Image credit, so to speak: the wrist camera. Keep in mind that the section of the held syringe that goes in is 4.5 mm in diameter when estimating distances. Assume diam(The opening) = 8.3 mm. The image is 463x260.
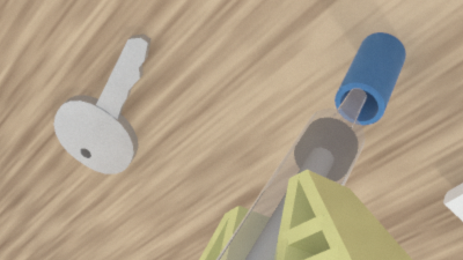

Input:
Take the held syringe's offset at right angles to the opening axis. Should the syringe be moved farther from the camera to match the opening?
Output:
Yes

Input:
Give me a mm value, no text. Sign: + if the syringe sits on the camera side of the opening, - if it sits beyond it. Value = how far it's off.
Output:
4.1

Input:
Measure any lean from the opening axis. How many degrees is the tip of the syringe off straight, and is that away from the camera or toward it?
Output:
7°, away from the camera

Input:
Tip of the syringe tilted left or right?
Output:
Right

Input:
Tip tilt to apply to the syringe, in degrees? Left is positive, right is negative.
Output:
+3°
